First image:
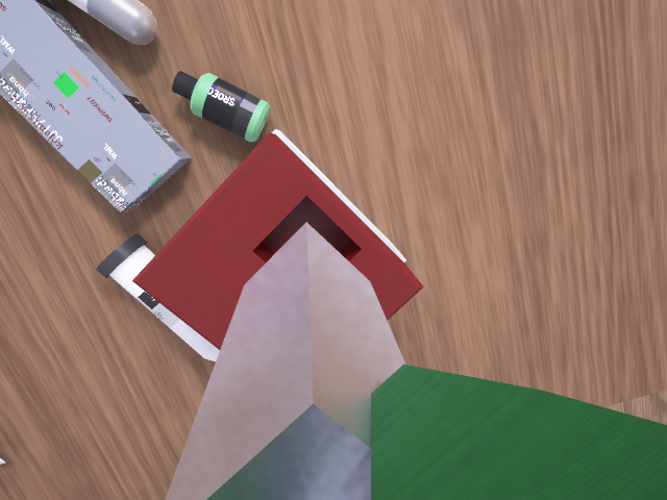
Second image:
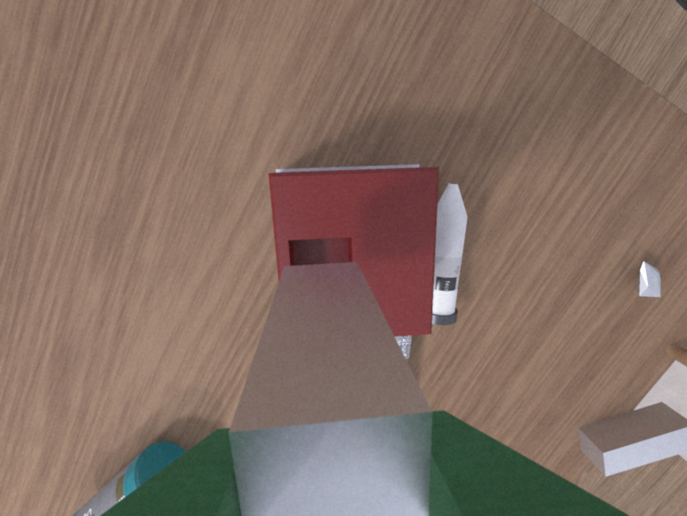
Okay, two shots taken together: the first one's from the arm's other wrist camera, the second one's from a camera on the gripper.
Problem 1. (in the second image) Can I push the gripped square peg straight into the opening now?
Yes. It's lined up and straight, so push it straight in.
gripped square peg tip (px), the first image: (307, 283)
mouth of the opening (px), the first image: (307, 250)
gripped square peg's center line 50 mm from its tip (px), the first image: (310, 370)
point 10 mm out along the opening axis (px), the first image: (307, 256)
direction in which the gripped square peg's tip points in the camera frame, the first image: [-0.07, -0.30, 0.95]
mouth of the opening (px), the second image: (321, 269)
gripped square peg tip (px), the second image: (322, 298)
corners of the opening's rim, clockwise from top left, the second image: (288, 240), (351, 237), (353, 296), (292, 299)
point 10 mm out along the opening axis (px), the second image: (321, 274)
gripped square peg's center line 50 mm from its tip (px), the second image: (327, 365)
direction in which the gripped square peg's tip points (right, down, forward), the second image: [-0.09, -0.25, 0.97]
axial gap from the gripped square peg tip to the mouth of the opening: 41 mm
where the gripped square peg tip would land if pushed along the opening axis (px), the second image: (322, 269)
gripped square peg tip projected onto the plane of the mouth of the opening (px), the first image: (306, 250)

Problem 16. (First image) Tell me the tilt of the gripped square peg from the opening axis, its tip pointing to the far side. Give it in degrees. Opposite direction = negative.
-2

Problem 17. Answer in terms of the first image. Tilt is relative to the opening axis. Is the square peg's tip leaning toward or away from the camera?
It's leaning toward the camera.
